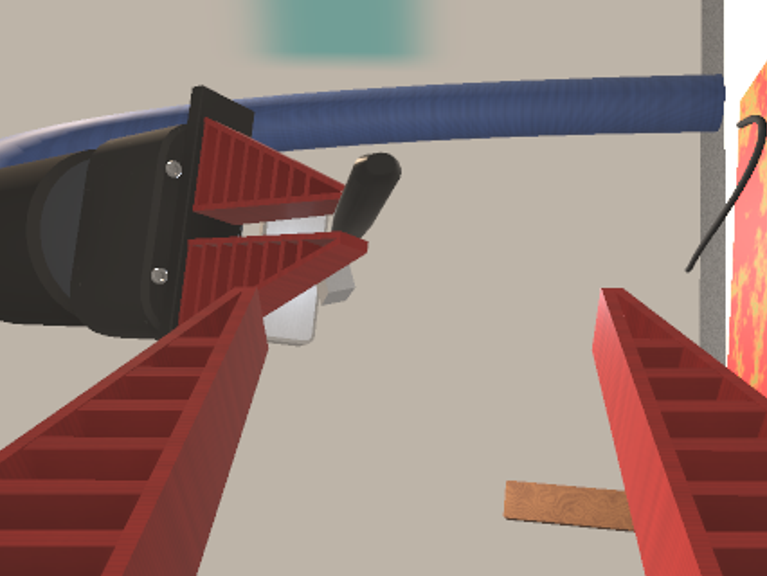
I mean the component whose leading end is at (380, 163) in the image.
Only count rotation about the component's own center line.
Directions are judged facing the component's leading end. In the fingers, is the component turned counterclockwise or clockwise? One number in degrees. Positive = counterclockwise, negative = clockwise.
20
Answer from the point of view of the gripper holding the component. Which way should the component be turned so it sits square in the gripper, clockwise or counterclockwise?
Counterclockwise
